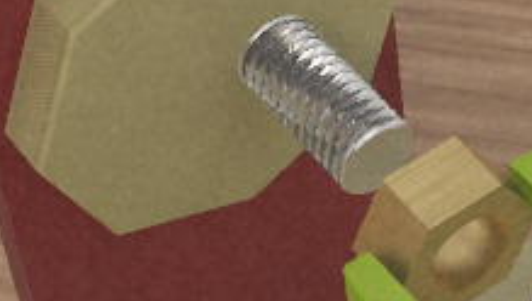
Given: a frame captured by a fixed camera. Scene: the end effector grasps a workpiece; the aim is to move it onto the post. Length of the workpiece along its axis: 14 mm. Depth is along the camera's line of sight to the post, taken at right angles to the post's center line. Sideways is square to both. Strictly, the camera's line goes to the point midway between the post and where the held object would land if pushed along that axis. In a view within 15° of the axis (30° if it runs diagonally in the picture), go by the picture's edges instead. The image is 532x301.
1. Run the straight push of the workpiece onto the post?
Not yet. Move the workpiece 3 mm toward the camera. Then guide it straight on.

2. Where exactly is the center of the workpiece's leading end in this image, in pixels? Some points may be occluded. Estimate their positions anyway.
x=421, y=203

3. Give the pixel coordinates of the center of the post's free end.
x=379, y=160

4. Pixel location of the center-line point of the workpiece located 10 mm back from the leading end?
x=456, y=240

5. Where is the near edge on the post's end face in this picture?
x=363, y=143

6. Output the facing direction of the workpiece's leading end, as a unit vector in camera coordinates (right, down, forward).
[-0.61, -0.58, 0.54]

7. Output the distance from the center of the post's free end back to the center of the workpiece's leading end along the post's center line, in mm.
10 mm

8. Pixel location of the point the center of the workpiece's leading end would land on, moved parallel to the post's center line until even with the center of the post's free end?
x=386, y=165
